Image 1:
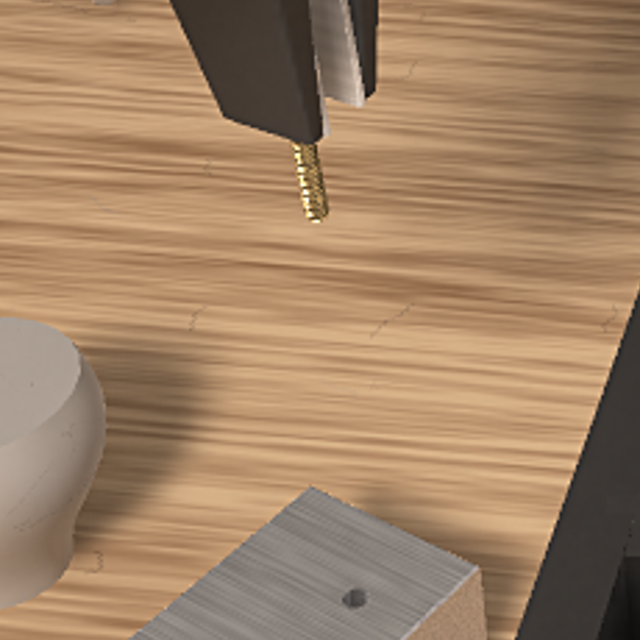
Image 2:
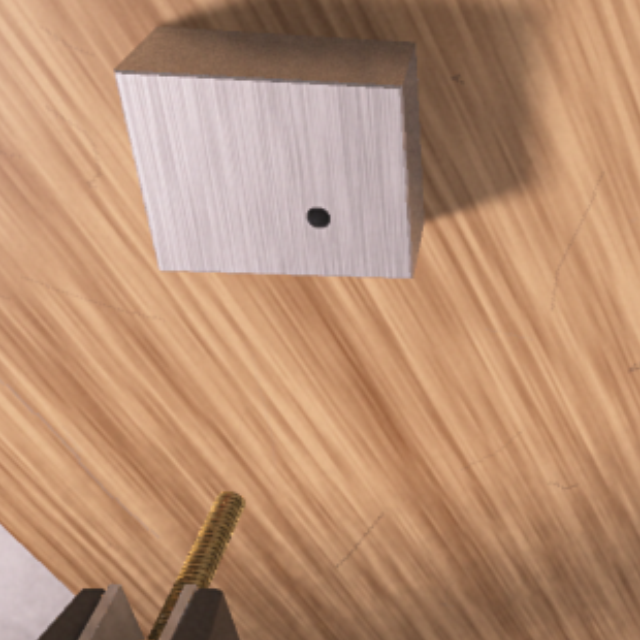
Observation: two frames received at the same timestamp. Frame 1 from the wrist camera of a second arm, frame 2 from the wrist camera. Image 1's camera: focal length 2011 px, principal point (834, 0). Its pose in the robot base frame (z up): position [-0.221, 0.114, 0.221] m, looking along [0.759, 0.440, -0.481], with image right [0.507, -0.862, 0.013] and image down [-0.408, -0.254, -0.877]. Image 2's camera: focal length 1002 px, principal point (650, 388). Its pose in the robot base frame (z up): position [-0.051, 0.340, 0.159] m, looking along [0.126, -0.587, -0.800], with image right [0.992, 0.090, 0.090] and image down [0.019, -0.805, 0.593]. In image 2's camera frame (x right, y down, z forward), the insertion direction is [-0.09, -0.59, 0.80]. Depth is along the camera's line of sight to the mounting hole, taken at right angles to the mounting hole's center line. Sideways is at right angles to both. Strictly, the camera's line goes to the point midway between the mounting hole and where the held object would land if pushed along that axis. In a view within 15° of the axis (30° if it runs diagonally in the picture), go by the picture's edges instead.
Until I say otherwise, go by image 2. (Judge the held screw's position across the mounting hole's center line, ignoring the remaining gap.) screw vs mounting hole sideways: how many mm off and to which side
1.9 mm, right

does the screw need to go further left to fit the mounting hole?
yes

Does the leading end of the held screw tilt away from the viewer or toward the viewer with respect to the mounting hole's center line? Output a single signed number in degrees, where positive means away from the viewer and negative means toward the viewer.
-2

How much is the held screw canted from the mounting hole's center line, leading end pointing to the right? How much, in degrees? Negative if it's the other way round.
4

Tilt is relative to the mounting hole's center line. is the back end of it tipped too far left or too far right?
left
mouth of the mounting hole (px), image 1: (356, 598)
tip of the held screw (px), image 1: (317, 215)
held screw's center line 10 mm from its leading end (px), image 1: (304, 148)
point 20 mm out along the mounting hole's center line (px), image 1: (340, 485)
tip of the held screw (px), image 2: (231, 500)
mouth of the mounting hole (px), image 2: (318, 217)
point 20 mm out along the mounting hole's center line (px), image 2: (292, 286)
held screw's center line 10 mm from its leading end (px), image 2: (196, 574)
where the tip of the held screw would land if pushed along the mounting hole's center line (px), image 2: (331, 221)
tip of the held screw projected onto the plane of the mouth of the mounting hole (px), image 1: (368, 591)

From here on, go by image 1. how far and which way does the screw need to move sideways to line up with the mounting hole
1.7 mm left
